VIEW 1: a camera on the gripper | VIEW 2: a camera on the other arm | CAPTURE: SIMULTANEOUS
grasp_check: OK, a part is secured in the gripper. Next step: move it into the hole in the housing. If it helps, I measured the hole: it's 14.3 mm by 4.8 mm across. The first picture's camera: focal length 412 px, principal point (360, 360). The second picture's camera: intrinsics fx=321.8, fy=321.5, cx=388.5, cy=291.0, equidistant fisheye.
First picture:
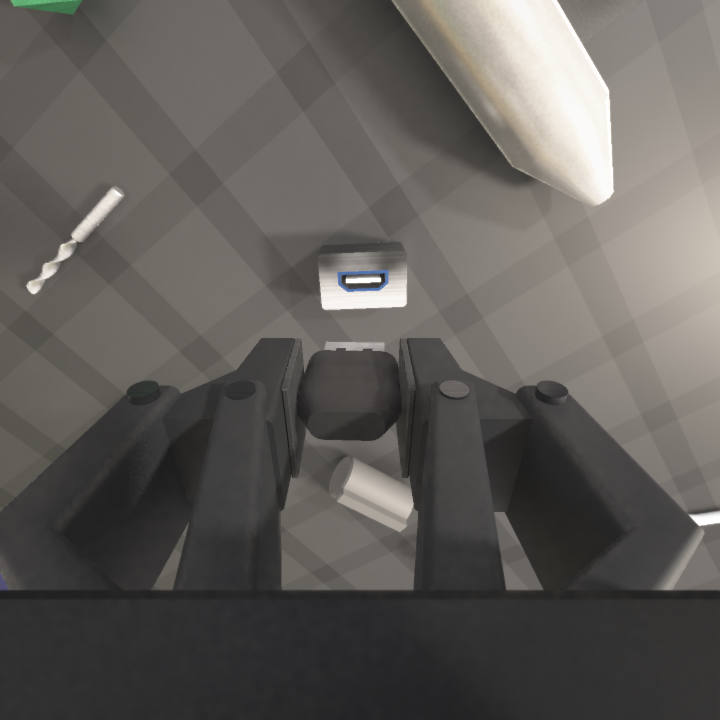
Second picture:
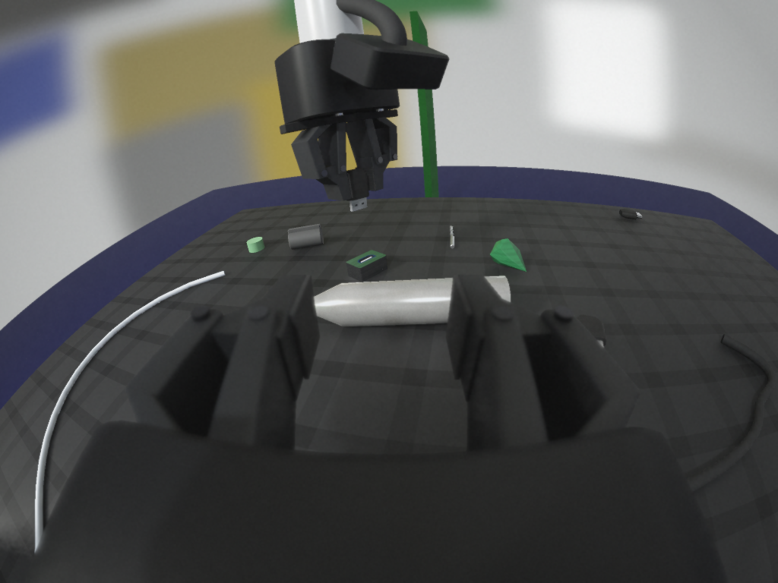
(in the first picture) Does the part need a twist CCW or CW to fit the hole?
It needs a 2° twist CCW.
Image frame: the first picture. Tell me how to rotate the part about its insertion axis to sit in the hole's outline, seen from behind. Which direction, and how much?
Counterclockwise, 2 degrees
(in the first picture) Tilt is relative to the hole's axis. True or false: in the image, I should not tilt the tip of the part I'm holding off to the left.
False
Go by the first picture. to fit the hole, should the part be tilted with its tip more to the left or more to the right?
left
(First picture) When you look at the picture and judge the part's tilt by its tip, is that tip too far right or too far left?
The tip is too far right.
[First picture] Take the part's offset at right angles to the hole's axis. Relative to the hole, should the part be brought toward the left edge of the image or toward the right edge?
It should be brought toward the right edge.
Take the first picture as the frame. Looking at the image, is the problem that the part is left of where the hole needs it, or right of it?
It's left of it.
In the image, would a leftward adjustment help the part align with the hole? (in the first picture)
No
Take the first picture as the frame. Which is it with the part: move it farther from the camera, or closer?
Move it closer to the camera, 4.5 mm.
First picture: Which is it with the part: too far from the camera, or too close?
Too far from the camera, 4.5 mm.
